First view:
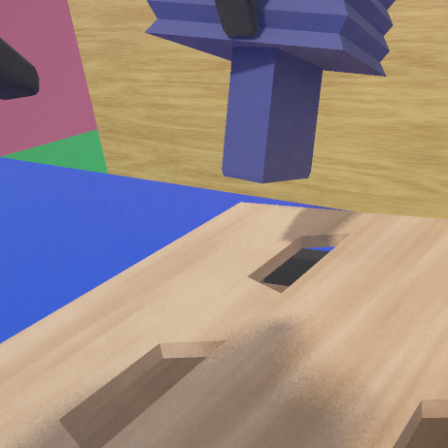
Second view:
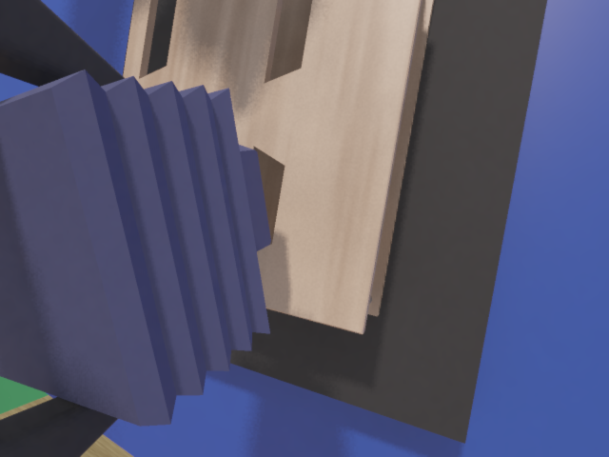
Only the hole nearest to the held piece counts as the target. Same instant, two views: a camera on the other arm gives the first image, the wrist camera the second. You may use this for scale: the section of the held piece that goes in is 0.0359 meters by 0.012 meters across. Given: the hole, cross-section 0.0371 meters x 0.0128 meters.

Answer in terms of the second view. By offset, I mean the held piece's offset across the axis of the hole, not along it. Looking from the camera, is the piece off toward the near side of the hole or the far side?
Near side

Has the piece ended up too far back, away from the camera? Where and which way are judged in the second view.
No

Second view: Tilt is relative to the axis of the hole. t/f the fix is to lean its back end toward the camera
true

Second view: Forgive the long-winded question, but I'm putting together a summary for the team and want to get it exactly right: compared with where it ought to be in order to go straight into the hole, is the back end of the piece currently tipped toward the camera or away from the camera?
Away

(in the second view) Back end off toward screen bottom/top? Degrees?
Toward screen bottom, 17°

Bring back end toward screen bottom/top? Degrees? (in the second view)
Toward screen top, 17°

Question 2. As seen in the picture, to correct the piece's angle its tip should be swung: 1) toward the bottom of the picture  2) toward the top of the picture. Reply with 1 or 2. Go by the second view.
1

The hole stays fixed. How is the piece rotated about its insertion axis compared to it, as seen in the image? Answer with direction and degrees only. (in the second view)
counterclockwise 12 degrees
